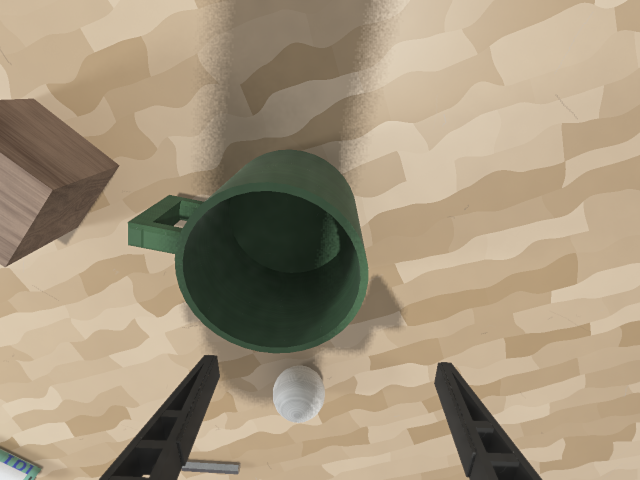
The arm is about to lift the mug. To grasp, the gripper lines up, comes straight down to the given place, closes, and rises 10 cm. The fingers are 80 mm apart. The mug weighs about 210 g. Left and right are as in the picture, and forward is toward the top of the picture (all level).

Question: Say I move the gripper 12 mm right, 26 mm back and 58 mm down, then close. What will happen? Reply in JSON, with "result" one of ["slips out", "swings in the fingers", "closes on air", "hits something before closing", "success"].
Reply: {"result": "hits something before closing"}
